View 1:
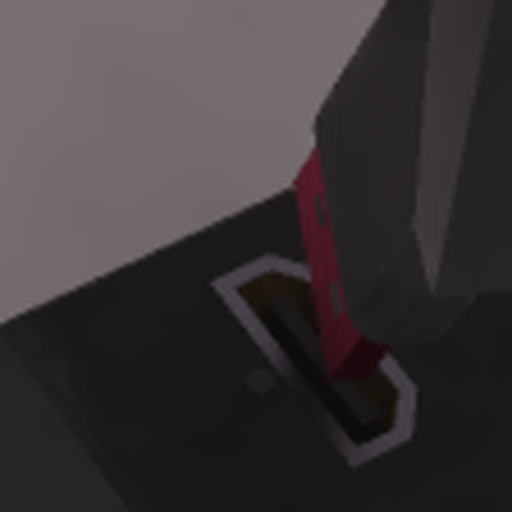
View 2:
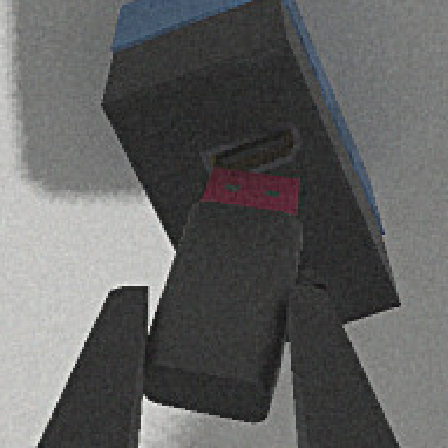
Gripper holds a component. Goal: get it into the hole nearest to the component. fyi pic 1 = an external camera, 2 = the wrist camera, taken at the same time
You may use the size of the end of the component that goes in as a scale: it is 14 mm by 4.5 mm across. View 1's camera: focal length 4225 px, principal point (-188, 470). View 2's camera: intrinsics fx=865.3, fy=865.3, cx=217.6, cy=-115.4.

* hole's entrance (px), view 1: (325, 352)
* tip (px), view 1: (342, 280)
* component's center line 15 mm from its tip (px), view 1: (410, 181)
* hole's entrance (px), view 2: (253, 154)
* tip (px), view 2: (256, 183)
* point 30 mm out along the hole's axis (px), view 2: (263, 285)
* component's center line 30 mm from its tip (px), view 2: (216, 342)
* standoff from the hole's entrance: 7.9 mm
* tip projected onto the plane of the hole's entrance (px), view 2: (254, 154)
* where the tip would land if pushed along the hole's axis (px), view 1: (324, 350)
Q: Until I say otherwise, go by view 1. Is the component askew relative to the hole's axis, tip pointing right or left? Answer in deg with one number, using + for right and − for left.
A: -9.6
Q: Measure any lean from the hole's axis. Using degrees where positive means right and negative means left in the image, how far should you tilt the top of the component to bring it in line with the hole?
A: -9.6°
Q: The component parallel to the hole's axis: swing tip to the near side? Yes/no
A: yes
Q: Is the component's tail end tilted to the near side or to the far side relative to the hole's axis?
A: near side
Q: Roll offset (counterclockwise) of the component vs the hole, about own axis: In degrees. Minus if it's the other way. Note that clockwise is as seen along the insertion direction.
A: -22.3
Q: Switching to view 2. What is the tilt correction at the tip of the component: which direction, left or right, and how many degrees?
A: Left, 12.8°
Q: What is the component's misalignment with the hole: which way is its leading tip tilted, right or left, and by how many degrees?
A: Right, 12.8 degrees
